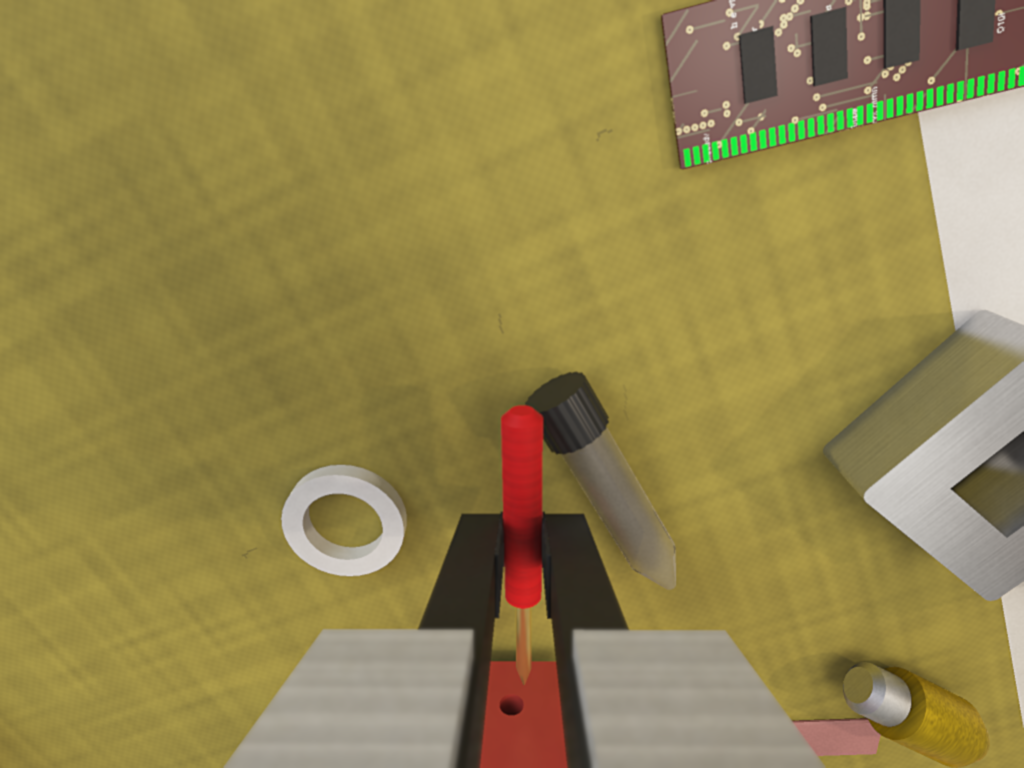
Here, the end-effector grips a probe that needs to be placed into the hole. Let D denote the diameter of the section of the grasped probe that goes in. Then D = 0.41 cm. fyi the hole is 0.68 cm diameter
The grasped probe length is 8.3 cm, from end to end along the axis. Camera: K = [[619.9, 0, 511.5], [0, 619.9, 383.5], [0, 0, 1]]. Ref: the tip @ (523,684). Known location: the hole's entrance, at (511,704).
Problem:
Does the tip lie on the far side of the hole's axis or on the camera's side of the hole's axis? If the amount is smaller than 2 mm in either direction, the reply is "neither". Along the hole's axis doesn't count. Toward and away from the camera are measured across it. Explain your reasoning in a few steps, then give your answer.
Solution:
Tip at (523,684), hole at (511,704)
Gap along the axis ≈ 7.3 mm
Pushed straight in, it lands at (524,703)
Its miss has a component of 1.6 px away from the camera
Scale that way ≈ 3.12 px/mm
Offset = 1.6 / 3.12 = 0.5 mm
Answer: neither
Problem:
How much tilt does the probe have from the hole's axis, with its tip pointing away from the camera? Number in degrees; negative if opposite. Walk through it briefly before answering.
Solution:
If it were straight, the probe would be seen about 41° from end-on
It's seen about 41° from end-on
Its back end leans 41 - 41 = 0°
Answer: 0
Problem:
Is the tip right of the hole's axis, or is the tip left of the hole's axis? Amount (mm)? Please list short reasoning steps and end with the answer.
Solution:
Tip at (523,684), hole at (511,704)
Gap along the axis ≈ 7.3 mm
Pushed straight in, it lands at (524,703)
Its miss has a component of 12.5 px right
Scale that way ≈ 3.6 px/mm
Offset = 12.5 / 3.6 = 3.5 mm
Answer: Right, 3.5 mm
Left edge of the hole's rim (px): (499,704)
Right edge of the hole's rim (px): (523,704)
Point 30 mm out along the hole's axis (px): (510,621)
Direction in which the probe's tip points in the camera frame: [0.01, 0.92, 0.40]
